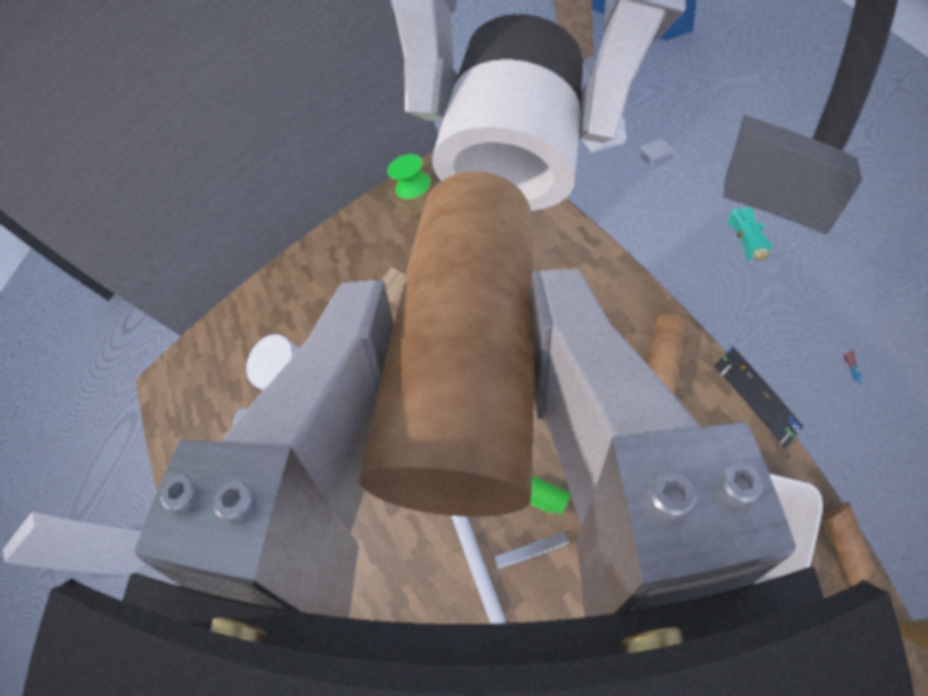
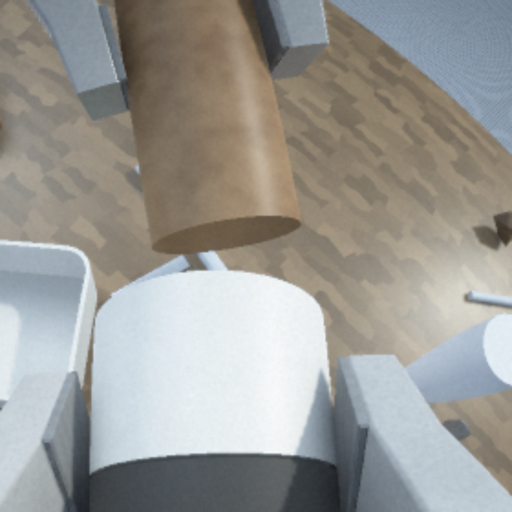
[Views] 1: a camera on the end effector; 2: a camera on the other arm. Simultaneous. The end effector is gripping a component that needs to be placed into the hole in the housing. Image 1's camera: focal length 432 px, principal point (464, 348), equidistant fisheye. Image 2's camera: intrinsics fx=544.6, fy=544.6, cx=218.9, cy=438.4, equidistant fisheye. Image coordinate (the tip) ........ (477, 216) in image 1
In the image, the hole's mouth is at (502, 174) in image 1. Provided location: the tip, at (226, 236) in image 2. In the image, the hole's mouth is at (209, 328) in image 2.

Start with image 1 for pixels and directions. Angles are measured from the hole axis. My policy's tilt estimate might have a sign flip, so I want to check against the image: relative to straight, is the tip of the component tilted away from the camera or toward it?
The tip is tilted away from the camera.

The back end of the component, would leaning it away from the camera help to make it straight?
Yes

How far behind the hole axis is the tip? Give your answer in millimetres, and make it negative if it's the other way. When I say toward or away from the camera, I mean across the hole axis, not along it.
-2.9

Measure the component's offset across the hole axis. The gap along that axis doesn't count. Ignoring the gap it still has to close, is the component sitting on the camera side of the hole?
Yes

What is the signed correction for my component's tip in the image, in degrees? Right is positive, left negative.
4°

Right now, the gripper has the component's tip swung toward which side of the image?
Left
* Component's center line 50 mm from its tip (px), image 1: (455, 407)
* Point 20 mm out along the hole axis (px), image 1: (489, 241)
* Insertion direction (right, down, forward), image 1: [0.19, -0.96, 0.20]
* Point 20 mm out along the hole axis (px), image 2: (206, 228)
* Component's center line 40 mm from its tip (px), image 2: (189, 38)
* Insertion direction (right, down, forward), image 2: [0.03, 0.97, -0.23]
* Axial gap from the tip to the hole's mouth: 15.7 mm
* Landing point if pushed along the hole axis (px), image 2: (230, 318)
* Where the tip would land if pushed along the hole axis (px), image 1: (488, 164)

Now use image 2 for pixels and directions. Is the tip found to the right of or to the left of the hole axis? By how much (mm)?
Right, 3.5 mm

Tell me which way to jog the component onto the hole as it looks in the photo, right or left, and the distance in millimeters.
Left, 3.5 millimeters
